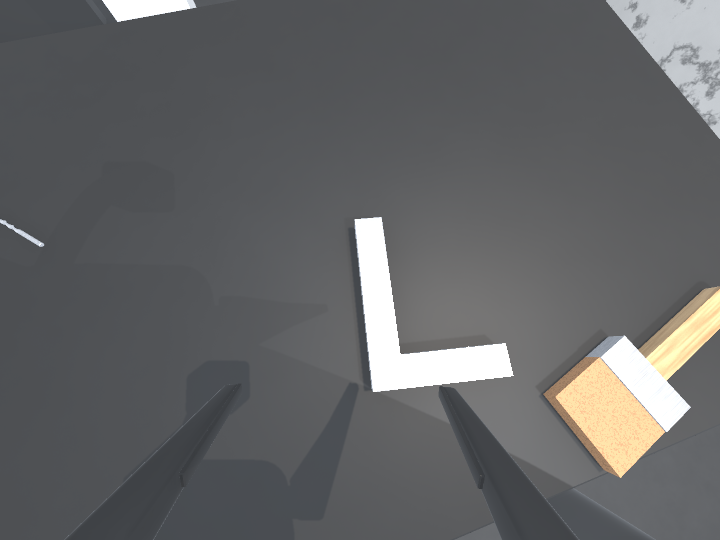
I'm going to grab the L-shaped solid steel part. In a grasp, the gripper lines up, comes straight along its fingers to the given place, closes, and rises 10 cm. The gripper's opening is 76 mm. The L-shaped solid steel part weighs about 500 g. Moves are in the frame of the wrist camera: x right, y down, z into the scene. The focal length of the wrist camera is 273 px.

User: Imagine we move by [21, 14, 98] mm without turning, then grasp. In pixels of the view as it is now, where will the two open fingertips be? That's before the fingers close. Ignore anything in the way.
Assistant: [327, 349] and [429, 351]

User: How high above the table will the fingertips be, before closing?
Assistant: -3 mm

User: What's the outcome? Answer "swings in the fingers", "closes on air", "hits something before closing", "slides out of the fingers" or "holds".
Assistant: hits something before closing

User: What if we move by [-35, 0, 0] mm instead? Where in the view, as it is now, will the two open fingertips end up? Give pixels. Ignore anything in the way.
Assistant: [151, 388] and [349, 390]

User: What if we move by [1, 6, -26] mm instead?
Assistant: [208, 447] and [468, 449]

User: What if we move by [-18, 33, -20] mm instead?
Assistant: [158, 521] and [400, 522]

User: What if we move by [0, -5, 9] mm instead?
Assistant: [251, 367] and [432, 370]

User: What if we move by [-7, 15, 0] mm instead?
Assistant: [224, 426] and [421, 428]

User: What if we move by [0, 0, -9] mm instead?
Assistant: [231, 398] and [445, 401]

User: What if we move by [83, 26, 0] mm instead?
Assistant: [458, 455] and [651, 457]
